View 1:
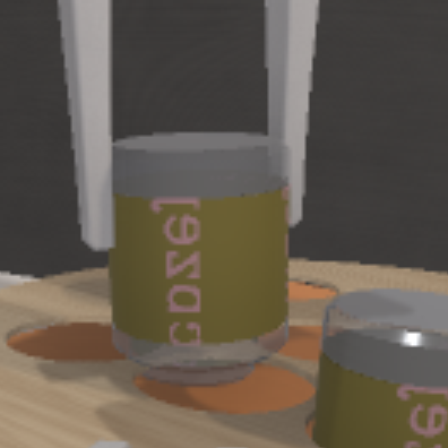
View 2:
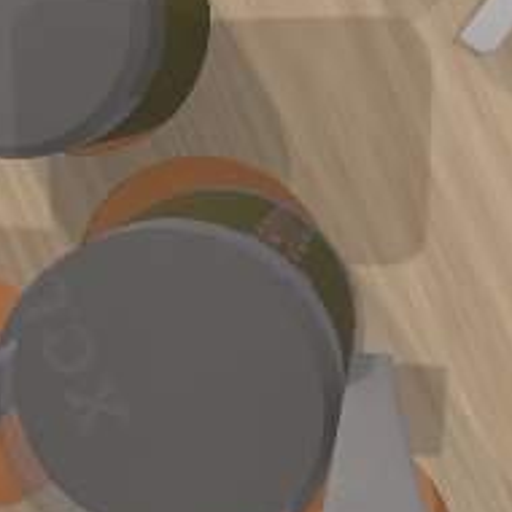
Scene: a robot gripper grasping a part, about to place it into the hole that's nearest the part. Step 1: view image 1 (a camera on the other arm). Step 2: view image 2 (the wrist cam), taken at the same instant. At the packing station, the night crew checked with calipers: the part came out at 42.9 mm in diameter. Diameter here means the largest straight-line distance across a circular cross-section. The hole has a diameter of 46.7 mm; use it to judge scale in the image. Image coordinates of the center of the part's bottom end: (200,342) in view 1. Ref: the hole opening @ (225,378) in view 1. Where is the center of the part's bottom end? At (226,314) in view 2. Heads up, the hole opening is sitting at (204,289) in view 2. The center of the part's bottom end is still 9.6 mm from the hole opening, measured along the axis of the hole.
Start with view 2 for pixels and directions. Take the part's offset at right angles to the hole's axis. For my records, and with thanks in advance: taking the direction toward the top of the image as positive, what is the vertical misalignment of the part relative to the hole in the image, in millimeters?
-2 mm
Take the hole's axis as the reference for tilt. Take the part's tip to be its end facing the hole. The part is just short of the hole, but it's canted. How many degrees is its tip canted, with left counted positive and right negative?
+5°
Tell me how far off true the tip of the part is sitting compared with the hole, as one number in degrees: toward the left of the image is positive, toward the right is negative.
5°
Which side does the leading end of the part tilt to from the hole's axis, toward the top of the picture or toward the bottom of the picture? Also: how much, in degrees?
1° down
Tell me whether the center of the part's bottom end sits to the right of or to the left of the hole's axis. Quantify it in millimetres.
6 mm right
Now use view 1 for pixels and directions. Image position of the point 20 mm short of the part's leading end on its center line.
(198,264)
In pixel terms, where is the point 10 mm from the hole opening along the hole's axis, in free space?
(227,340)
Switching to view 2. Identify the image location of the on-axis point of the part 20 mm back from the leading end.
(205,345)
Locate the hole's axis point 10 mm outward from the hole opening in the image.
(187,302)
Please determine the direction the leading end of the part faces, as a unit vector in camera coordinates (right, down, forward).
[0.07, -0.16, 0.99]
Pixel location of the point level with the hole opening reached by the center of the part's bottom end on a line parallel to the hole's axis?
(240,301)
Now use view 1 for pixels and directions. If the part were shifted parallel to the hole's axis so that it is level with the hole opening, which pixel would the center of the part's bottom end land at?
(199,379)
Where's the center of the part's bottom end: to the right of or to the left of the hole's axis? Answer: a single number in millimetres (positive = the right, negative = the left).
-7
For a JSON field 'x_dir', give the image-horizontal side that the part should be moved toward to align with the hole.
right
